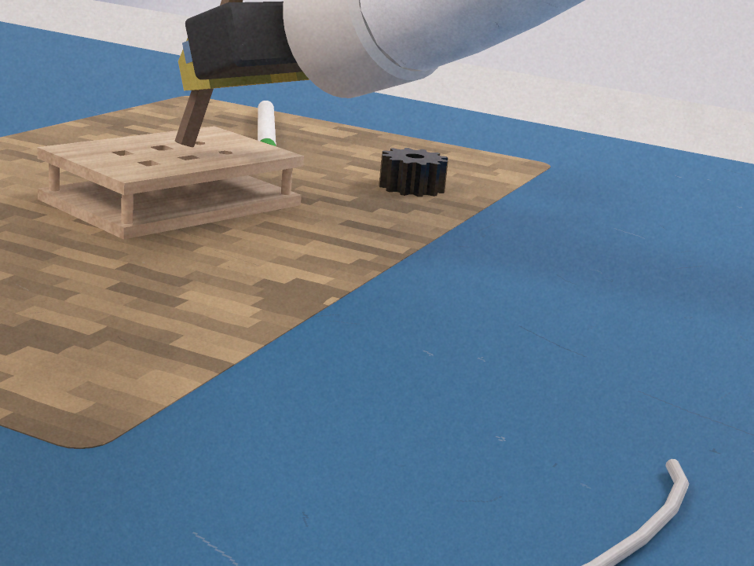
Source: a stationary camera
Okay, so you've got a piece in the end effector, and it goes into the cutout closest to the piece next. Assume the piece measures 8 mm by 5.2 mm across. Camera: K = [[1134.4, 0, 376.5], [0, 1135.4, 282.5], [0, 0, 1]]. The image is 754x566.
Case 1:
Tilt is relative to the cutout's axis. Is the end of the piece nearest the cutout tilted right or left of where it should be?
left
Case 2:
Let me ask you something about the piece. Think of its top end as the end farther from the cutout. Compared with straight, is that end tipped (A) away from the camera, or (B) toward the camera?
A
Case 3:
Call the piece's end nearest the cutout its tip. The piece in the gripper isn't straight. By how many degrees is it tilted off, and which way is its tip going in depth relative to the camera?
9°, tip toward the camera
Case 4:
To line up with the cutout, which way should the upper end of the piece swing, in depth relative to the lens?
Toward the lens
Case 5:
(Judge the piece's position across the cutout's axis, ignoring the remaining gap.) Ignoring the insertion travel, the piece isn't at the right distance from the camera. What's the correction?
Bring it closer to the camera.
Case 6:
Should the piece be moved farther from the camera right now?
No
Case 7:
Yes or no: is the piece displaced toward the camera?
No
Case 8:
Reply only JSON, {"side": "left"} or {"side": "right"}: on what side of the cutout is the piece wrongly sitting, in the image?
{"side": "left"}
